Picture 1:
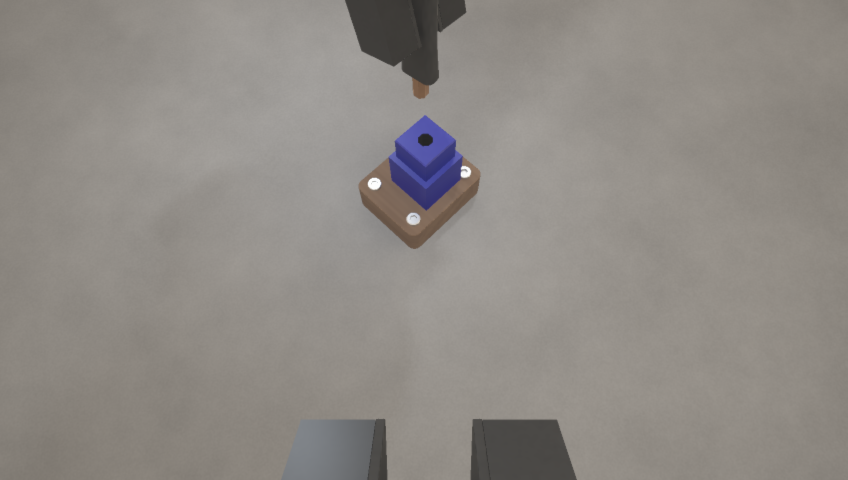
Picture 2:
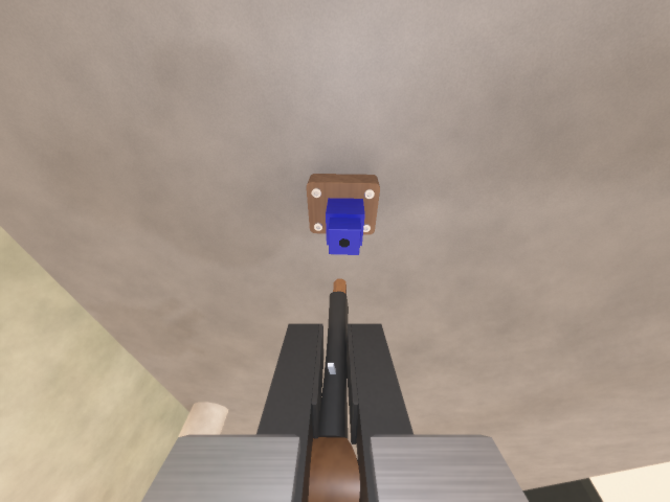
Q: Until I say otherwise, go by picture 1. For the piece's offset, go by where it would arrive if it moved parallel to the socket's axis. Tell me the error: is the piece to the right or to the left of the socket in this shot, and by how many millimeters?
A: To the left, 1.2 millimeters
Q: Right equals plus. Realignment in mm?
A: 1.2 mm
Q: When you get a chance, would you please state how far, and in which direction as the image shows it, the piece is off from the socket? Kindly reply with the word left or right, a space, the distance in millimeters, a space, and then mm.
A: left 1.2 mm
